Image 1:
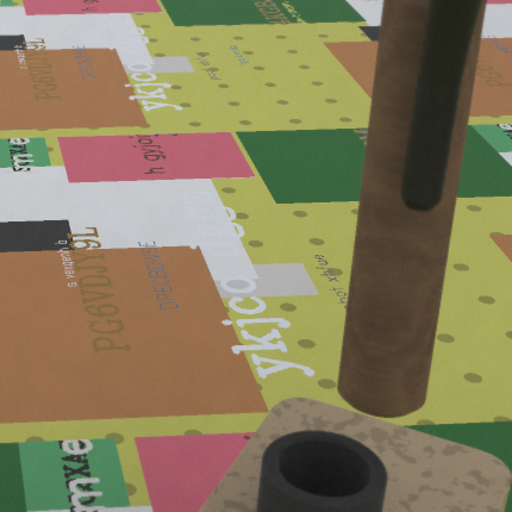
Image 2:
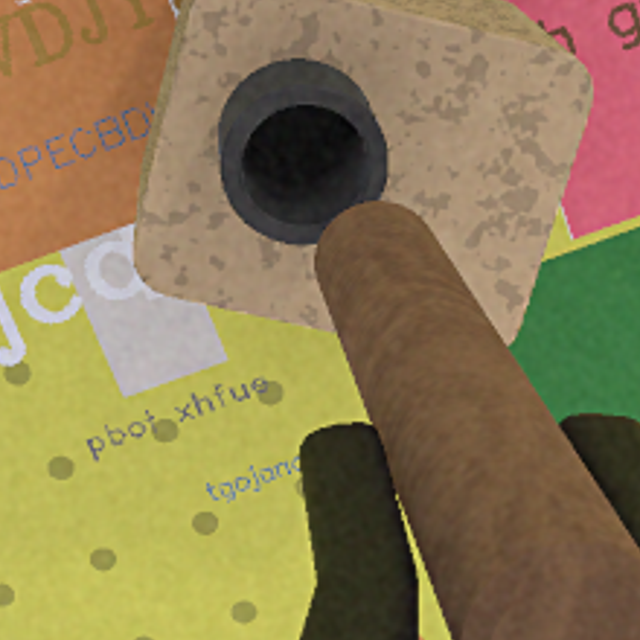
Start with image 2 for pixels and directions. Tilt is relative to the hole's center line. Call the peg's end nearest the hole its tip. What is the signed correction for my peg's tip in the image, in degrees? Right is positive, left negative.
3°
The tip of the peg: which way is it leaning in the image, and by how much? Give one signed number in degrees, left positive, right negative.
3°
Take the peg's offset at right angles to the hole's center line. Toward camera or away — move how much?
8.5 mm toward the camera.
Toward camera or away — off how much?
8.5 mm away from the camera.
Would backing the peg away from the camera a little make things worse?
Yes
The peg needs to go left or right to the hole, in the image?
Left
